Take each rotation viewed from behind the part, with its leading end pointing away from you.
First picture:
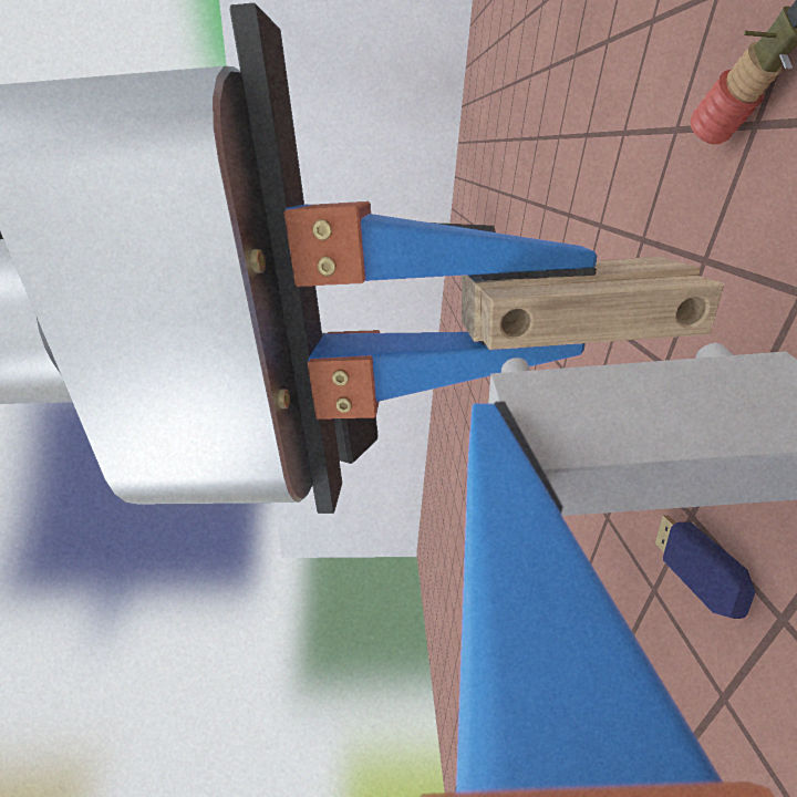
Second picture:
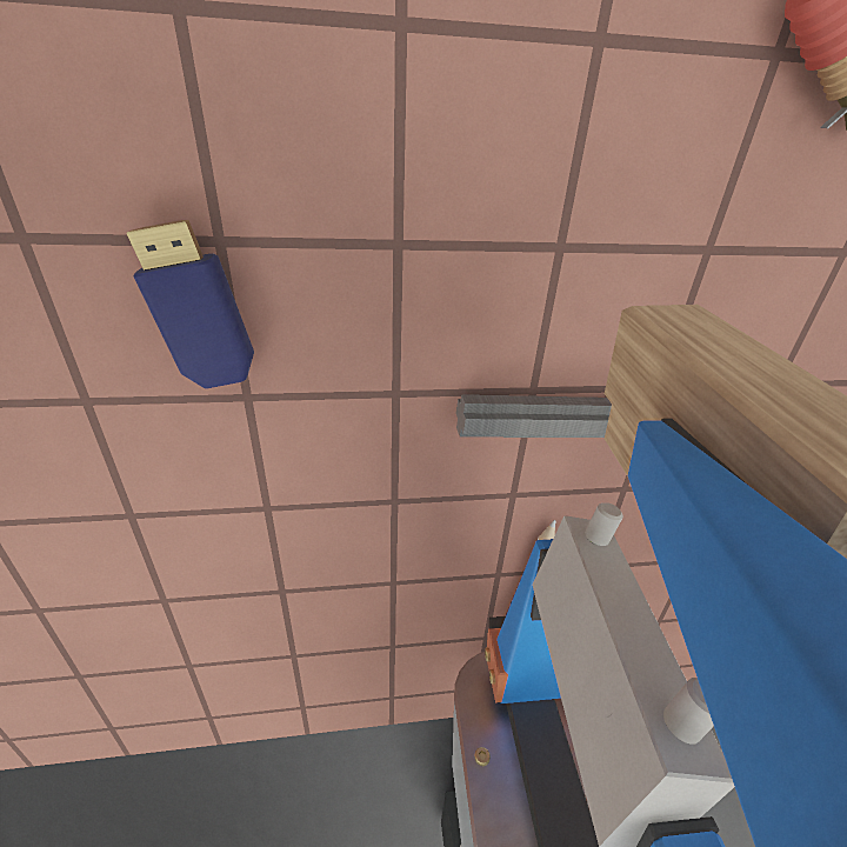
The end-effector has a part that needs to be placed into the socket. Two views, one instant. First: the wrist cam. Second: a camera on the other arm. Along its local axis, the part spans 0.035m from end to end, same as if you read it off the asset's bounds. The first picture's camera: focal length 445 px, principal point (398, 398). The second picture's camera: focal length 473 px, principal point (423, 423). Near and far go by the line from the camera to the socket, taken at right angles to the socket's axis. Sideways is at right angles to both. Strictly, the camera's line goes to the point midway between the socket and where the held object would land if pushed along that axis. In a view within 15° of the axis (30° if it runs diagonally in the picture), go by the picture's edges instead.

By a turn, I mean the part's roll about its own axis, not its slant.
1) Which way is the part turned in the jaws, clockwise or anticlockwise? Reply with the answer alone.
Anticlockwise
